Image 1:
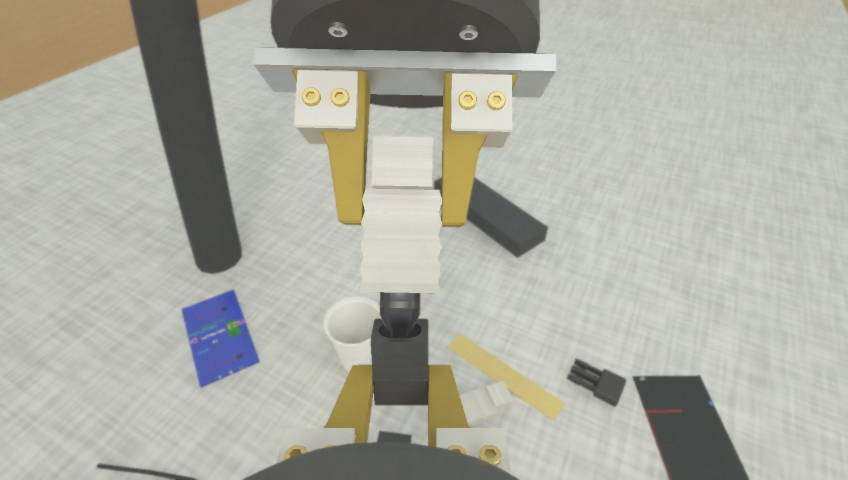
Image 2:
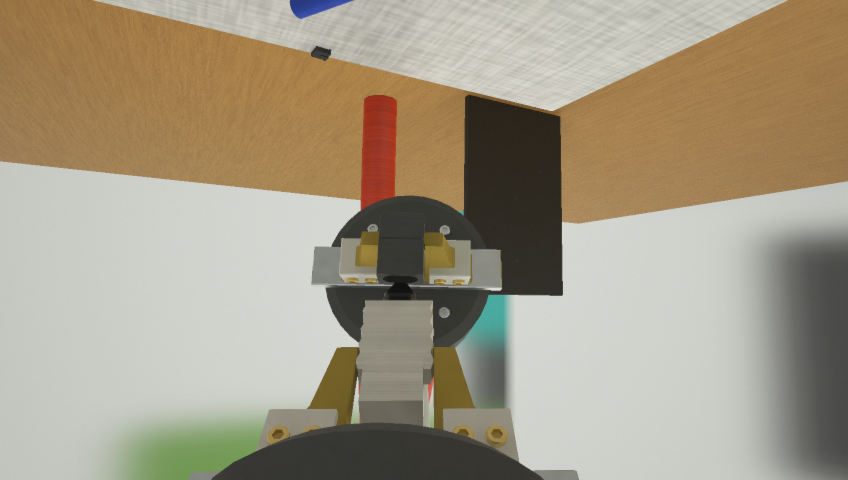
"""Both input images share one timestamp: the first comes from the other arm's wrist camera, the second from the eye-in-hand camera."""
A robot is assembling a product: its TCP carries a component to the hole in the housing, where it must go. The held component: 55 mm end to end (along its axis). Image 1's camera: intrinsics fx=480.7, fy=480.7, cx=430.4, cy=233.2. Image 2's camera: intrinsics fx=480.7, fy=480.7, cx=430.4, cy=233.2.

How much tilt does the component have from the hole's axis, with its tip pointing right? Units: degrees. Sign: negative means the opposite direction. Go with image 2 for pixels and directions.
+0.9

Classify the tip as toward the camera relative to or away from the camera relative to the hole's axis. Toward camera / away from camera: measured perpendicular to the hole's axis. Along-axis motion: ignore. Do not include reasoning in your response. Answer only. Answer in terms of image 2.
away

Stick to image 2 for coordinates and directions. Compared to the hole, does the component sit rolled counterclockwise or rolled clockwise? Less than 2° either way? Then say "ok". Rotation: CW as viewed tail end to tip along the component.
ok

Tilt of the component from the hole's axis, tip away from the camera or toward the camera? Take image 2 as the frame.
away
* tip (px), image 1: (399, 336)
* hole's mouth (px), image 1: (400, 329)
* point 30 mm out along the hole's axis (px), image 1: (397, 235)
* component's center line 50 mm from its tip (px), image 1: (403, 162)
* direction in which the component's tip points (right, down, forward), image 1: [-0.02, 0.99, -0.13]
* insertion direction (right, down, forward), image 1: [0.00, 0.91, 0.42]
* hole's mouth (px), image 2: (400, 279)
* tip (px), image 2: (400, 285)
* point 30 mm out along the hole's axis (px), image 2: (396, 366)
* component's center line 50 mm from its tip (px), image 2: (392, 402)
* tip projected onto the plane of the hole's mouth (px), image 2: (400, 283)
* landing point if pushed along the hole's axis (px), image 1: (399, 339)

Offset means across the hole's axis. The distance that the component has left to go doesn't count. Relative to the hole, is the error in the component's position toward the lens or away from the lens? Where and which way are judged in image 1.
Toward the lens
